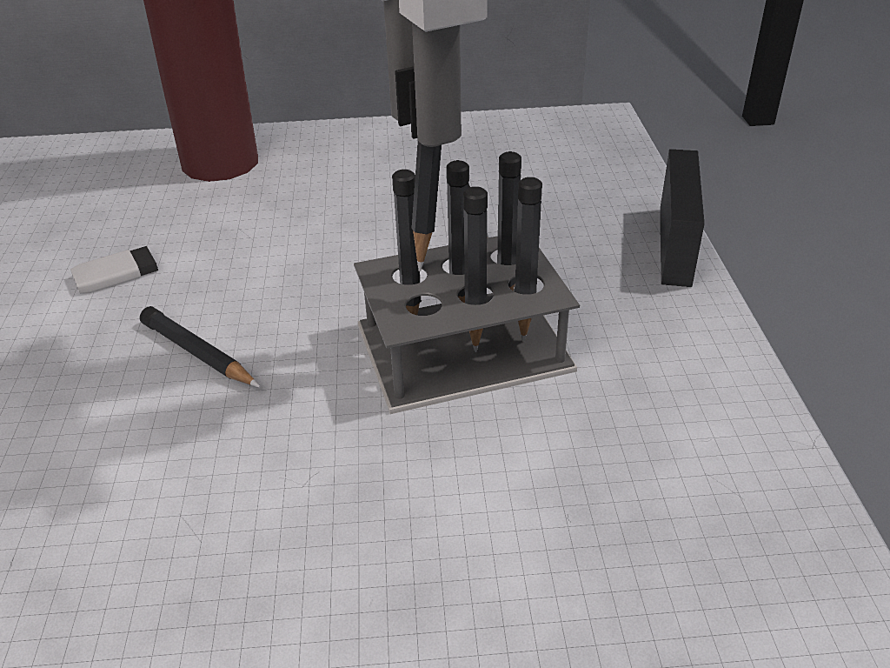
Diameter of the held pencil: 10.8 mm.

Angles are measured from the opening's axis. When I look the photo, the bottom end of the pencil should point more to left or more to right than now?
right

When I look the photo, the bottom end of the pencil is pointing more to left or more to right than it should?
left

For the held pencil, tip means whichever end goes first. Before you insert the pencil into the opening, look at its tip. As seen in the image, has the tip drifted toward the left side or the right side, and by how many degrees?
The left side, 7 degrees

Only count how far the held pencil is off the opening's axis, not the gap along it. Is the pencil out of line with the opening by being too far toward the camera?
No

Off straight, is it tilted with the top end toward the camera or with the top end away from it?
Top away

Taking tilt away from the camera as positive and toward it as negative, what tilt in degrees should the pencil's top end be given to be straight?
-11°

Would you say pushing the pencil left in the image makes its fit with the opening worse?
Yes

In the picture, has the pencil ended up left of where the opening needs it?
Yes
